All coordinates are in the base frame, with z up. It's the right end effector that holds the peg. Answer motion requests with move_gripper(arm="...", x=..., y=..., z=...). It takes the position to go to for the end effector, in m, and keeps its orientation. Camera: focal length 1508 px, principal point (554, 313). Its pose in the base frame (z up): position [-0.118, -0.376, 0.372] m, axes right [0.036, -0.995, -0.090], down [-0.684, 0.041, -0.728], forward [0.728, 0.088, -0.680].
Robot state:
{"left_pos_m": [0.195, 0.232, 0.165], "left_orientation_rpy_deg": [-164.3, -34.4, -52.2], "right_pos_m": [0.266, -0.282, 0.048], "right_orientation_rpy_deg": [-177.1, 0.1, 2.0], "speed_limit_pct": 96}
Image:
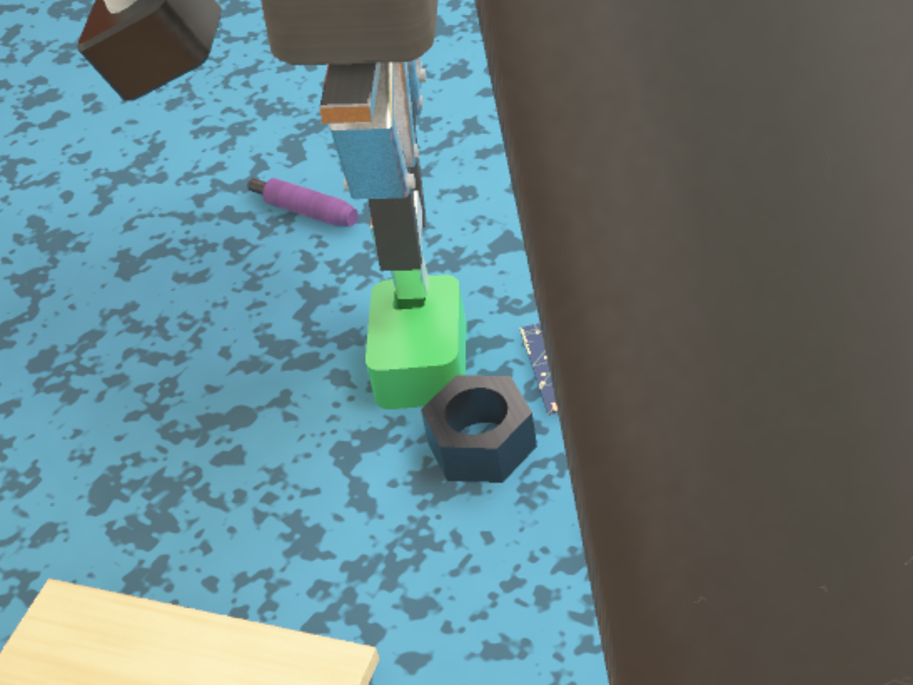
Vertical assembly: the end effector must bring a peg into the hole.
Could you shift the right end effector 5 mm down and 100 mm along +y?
move_gripper(arm="right", x=0.266, y=-0.182, z=0.043)
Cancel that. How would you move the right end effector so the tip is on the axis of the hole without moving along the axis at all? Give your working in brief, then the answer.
Now at [0.266, -0.282, 0.048]
Move by [0.000, 0.002, 0.000]
x: 0.266 + 0.000 = 0.266
y: -0.282 + 0.002 = -0.280
z: 0.048 + 0.000 = 0.048
=> move_gripper(arm="right", x=0.266, y=-0.280, z=0.048)
